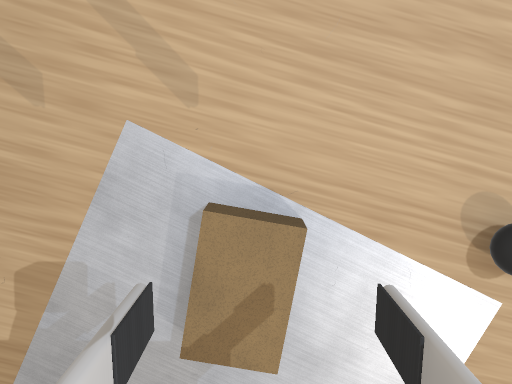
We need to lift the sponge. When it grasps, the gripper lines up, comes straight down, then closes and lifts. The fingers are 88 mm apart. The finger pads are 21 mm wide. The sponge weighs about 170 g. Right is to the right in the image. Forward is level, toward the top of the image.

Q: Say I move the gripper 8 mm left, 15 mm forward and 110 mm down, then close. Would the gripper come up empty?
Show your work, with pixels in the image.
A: Open fingertips: [185, 211] and [313, 211]
Their height above the table: 11 mm
Way in: clear.
The fingers overlap it by 18 mm from their tips.
Width at the pads: 68 mm
Once gripped, the pads press on it about 5° from head-on.
Weight: about 170 g
Center of mass: [242, 286], 50 mm horizontally from the middle of where it's gripped
The pads can hold that.
Answer: No
